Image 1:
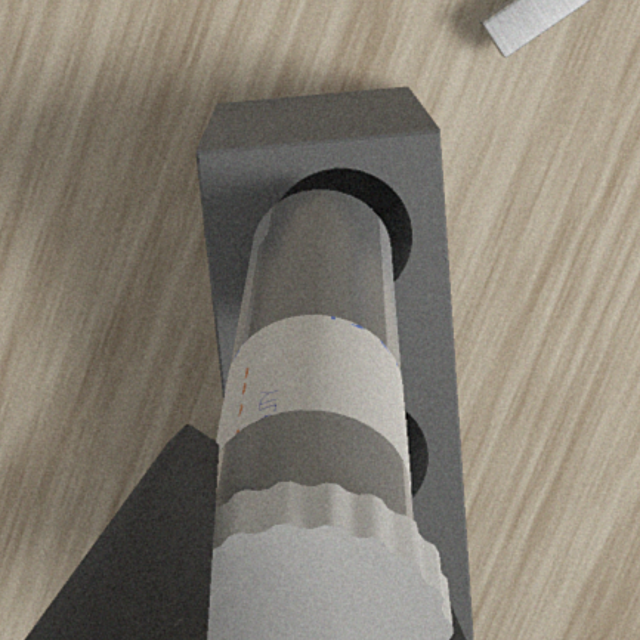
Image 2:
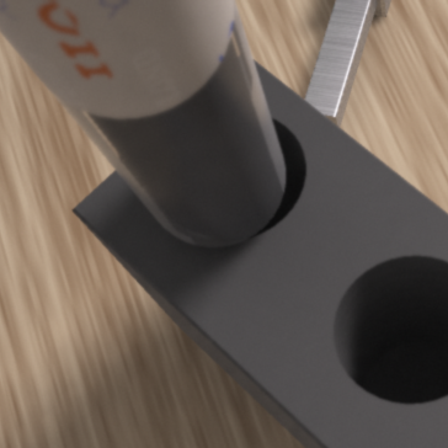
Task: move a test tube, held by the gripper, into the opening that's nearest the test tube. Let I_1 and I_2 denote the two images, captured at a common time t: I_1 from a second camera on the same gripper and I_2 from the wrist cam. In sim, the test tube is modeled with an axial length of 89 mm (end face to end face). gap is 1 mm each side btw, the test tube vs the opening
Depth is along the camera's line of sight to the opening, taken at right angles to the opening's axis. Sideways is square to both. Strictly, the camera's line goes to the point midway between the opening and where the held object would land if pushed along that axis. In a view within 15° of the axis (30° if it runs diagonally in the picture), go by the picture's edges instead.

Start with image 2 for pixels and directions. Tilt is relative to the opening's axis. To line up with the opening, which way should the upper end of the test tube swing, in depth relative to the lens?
Away from the lens
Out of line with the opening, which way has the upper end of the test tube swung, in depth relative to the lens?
Toward the lens
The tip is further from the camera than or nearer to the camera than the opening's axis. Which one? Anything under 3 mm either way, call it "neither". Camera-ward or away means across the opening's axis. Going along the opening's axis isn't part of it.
neither
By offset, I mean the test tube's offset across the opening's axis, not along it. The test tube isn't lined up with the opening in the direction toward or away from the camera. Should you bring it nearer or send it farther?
Farther
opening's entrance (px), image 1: (340, 238)
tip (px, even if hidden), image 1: (321, 249)
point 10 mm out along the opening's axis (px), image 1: (343, 254)
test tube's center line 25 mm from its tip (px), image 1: (318, 321)
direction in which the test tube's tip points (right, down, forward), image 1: [0.01, -0.36, 0.93]
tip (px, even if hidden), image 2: (215, 179)
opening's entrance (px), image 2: (233, 175)
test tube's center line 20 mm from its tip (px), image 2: (183, 120)
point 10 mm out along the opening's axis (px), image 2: (216, 139)
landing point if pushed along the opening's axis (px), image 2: (221, 191)
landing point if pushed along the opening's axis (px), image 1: (321, 243)
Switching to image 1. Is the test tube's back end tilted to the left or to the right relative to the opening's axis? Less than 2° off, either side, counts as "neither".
left
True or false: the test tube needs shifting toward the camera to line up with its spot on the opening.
True
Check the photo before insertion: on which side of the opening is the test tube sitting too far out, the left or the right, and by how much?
The left, 4.0 mm
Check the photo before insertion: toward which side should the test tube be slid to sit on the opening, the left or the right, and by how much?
The right, 4.0 mm
